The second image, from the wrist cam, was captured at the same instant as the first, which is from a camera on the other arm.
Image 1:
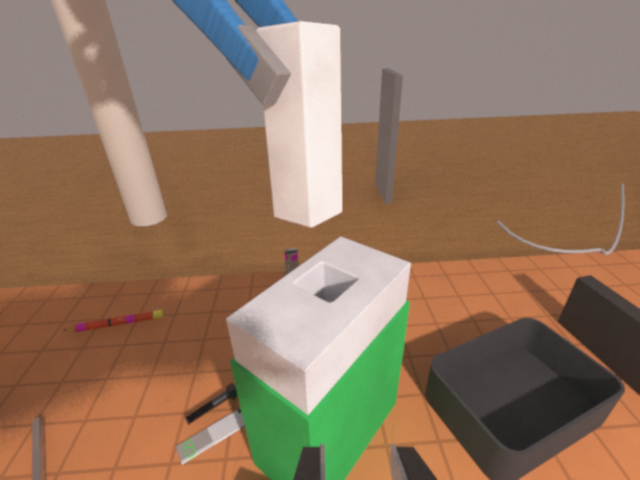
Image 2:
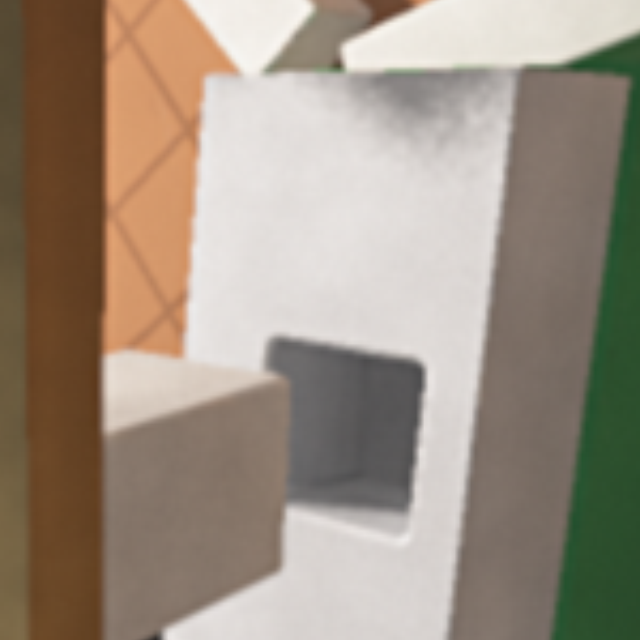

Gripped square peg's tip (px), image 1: (308, 215)
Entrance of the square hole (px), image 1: (326, 280)
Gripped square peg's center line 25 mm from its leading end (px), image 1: (306, 171)
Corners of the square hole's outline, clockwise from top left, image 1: (292, 283), (322, 261), (358, 277), (330, 302)
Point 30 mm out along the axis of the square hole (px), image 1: (325, 239)
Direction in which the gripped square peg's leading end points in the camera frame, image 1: [0.04, 0.90, 0.43]
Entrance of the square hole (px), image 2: (334, 436)
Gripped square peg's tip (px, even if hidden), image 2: (203, 457)
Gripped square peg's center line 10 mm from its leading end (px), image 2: (159, 473)
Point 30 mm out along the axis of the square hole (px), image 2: (218, 458)
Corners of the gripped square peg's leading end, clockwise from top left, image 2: (131, 356), (287, 382), (279, 564), (129, 522)
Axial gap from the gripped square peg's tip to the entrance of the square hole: 0.044 m
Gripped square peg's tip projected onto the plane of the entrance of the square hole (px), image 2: (383, 423)
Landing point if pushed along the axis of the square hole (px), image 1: (311, 278)
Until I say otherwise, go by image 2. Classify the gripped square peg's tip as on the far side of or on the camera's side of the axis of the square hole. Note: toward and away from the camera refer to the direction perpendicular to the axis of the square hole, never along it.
Camera's side
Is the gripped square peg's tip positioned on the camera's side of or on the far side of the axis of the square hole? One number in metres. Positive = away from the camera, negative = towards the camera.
-0.009
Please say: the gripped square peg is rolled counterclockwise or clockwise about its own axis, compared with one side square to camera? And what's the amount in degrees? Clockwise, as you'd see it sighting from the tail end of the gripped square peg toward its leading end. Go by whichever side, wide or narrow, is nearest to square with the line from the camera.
28 deg clockwise
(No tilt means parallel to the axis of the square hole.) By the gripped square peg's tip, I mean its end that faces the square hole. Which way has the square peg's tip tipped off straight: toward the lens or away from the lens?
Away from the lens, by 3°.
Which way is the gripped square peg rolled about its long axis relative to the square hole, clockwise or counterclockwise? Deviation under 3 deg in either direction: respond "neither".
neither
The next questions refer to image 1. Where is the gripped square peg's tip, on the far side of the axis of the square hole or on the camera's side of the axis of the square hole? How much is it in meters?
0.003 m to the far side
